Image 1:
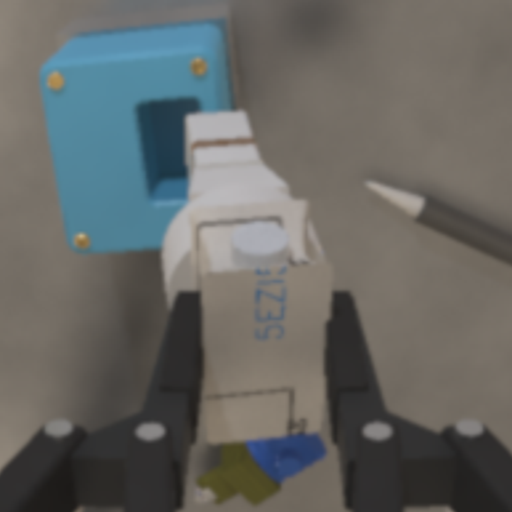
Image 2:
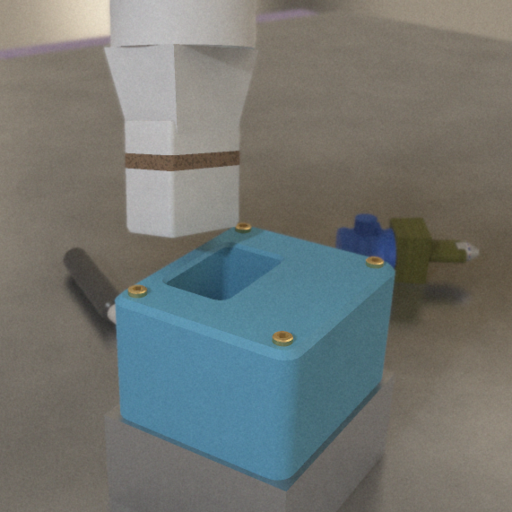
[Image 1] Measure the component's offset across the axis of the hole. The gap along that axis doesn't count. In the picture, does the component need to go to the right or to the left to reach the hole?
It needs to go to the left.

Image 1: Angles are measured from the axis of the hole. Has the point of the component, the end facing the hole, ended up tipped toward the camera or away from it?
Toward the camera

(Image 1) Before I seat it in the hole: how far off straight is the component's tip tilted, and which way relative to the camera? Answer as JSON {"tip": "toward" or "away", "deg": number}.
{"tip": "toward", "deg": 9}

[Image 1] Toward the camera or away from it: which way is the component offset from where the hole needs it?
Toward

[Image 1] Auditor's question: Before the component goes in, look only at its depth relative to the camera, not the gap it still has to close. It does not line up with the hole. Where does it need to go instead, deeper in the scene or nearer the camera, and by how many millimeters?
Deeper in the scene, 4.6 mm

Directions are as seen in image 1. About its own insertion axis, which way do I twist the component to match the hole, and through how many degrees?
Counterclockwise, through 5 degrees.

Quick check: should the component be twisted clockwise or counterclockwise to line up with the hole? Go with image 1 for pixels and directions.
counterclockwise

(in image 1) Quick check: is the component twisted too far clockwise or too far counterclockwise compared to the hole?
clockwise

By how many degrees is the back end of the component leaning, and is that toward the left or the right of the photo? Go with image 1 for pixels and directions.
12°, toward the right.
